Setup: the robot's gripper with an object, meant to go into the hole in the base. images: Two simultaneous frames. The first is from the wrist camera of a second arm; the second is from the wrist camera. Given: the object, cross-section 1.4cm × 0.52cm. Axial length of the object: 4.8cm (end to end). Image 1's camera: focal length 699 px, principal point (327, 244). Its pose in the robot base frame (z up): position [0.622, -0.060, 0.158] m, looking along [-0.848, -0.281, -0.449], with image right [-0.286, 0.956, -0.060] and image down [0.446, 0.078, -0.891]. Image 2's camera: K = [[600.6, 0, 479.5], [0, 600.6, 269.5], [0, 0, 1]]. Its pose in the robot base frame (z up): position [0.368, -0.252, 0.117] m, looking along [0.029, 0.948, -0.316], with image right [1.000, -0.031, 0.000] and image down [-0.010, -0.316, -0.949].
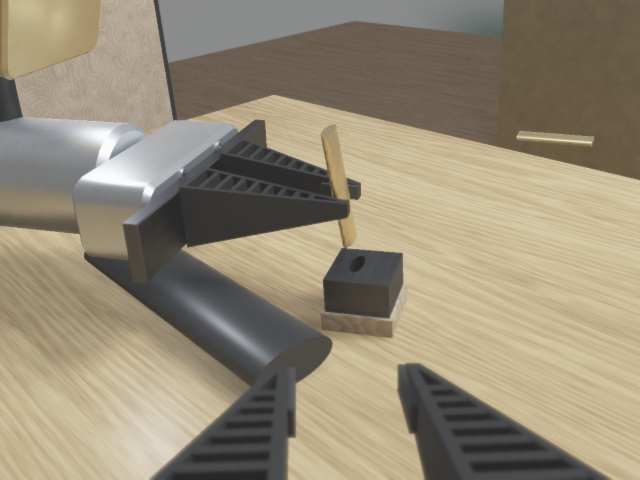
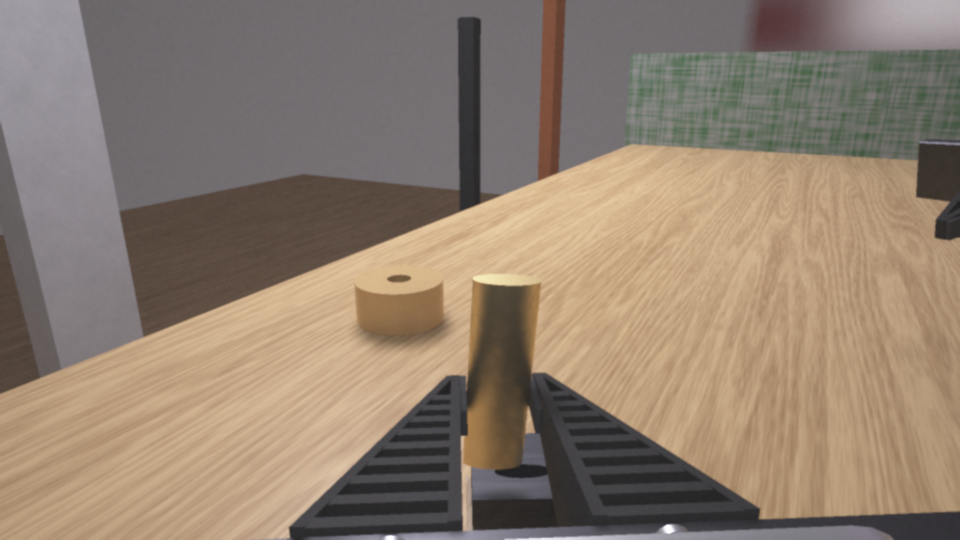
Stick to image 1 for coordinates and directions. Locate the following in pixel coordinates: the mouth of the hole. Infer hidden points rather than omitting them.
(357, 263)
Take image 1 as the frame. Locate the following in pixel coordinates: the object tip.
(349, 239)
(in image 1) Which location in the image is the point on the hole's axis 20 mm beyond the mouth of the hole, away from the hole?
(355, 219)
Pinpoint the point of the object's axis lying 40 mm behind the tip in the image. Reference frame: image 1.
(332, 149)
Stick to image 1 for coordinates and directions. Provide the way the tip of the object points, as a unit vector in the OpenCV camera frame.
[0.18, 0.87, 0.45]
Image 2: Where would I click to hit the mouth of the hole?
(523, 471)
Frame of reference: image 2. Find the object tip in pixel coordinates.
(492, 461)
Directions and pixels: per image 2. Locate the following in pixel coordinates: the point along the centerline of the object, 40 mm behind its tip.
(504, 312)
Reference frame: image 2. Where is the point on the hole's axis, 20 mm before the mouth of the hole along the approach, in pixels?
(525, 399)
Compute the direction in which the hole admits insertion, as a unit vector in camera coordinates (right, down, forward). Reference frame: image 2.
[0.00, 0.95, 0.32]
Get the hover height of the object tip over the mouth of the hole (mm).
7 mm
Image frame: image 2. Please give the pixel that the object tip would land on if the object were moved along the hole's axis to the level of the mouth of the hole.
(492, 485)
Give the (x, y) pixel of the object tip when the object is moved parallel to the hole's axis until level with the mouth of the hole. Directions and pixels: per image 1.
(350, 254)
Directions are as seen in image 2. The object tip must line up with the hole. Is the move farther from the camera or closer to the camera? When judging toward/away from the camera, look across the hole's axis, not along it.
farther
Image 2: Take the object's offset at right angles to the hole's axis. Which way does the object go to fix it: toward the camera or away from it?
Away from the camera, 6 mm.
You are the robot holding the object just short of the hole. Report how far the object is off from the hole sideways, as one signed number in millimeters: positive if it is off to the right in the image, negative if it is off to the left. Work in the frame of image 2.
-7 mm
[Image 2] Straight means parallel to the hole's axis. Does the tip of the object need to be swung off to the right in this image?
Yes.
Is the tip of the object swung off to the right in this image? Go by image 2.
No.
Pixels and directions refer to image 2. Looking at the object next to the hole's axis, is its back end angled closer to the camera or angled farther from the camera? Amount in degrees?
closer, 6°
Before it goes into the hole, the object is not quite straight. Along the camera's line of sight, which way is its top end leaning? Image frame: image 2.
Toward the camera
